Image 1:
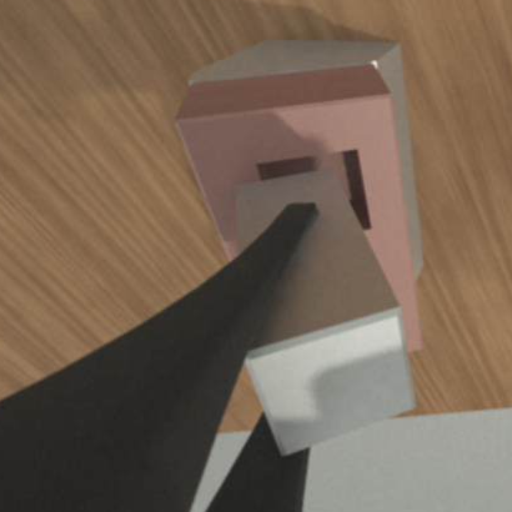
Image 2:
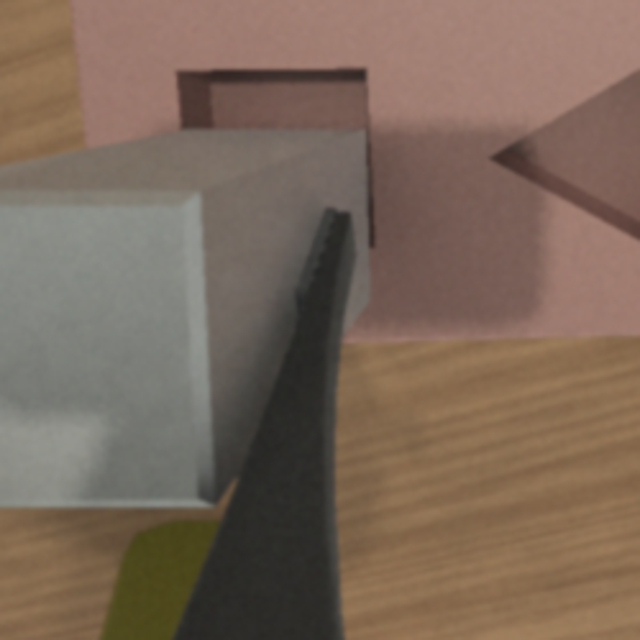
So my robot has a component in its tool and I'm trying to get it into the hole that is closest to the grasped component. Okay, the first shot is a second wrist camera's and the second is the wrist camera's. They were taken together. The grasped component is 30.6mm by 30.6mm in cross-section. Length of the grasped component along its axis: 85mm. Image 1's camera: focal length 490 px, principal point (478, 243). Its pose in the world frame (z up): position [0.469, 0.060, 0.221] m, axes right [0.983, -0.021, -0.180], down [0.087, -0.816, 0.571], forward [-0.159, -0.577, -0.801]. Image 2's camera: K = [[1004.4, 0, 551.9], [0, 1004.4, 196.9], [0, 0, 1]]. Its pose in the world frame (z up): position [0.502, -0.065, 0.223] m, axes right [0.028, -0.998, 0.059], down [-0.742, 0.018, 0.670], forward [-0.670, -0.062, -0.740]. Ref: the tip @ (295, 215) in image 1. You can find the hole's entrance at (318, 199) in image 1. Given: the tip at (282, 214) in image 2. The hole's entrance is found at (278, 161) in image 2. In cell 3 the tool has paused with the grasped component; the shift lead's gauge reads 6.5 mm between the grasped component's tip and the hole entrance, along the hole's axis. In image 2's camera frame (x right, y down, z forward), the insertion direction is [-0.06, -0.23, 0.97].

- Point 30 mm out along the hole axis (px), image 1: (324, 244)
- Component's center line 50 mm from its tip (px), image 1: (316, 295)
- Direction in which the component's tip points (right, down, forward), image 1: [-0.40, -0.47, 0.79]
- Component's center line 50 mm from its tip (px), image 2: (178, 275)
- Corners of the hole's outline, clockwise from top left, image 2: (175, 70), (367, 68), (375, 248), (192, 252)
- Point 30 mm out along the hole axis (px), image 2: (238, 200)
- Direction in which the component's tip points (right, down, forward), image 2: [0.00, -0.14, 0.99]
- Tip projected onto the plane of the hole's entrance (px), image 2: (289, 205)
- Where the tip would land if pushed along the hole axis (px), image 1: (295, 206)
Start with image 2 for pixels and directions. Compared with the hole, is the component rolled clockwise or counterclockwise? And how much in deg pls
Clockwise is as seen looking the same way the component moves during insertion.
0°
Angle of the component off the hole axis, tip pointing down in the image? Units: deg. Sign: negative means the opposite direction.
6
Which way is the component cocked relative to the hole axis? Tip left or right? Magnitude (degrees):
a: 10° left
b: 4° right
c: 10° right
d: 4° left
b
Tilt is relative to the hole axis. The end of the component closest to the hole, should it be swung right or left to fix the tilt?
It should be swung left.
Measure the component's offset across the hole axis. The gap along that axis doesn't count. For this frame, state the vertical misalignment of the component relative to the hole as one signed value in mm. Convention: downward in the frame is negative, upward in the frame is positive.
-8.3 mm
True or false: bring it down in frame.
False
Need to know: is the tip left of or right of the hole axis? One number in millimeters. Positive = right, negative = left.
1.5
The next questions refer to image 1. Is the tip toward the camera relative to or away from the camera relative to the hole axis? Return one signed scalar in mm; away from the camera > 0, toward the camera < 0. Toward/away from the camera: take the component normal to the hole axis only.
2.6
